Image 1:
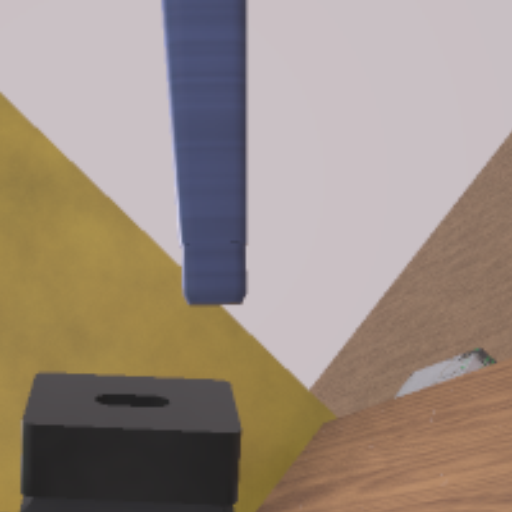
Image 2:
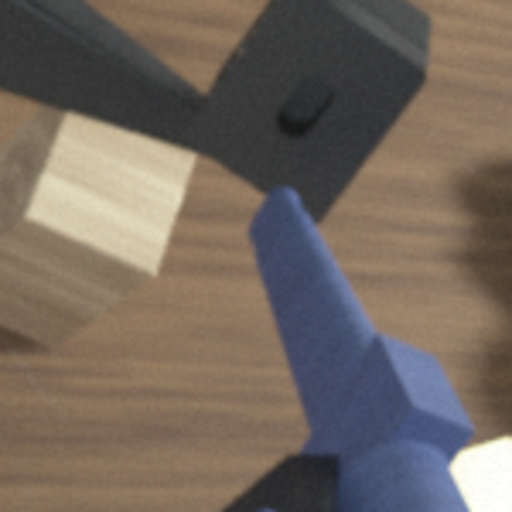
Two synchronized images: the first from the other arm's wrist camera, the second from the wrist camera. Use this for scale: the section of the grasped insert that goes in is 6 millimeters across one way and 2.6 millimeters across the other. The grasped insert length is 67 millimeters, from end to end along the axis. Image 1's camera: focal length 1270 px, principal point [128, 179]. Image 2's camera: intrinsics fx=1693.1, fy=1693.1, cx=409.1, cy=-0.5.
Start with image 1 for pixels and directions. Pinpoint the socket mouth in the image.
[132, 400]
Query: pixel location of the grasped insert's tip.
[215, 304]
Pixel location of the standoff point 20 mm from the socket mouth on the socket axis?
[141, 182]
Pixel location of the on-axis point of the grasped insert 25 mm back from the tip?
[205, 42]
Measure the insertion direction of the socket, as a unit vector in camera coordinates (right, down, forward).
[-0.04, 0.99, 0.13]
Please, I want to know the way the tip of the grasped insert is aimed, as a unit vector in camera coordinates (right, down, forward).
[0.02, 0.98, -0.20]
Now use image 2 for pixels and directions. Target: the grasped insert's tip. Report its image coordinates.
[270, 211]
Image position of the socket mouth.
[305, 106]
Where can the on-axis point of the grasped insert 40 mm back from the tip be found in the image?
[386, 477]
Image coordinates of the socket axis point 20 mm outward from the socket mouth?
[281, 174]
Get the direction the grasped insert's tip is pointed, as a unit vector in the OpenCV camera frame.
[-0.27, -0.34, 0.90]
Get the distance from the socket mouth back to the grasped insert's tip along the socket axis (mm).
8.7 mm
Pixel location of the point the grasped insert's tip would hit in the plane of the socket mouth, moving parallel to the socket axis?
[280, 179]
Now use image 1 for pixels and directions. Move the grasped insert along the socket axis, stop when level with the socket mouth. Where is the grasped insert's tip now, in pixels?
[210, 396]
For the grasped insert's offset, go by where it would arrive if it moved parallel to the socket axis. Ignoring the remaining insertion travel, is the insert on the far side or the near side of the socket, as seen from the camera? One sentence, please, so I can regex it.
It is on the far side.
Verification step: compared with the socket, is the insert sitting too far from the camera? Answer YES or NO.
YES
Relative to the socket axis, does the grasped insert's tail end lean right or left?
Left
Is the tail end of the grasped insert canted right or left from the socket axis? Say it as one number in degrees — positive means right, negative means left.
-5
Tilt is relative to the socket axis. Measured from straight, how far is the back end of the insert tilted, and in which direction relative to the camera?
19°, away from the camera
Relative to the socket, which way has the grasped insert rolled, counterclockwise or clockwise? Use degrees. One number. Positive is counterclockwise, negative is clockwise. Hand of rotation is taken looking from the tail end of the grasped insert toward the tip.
3
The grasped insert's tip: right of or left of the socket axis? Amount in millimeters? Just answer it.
Right, 7.1 mm
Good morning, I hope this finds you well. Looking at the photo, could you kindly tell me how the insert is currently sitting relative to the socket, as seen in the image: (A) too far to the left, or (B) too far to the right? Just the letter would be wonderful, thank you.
B
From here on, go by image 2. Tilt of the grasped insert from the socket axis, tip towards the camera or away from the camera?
Towards
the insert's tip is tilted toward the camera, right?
yes
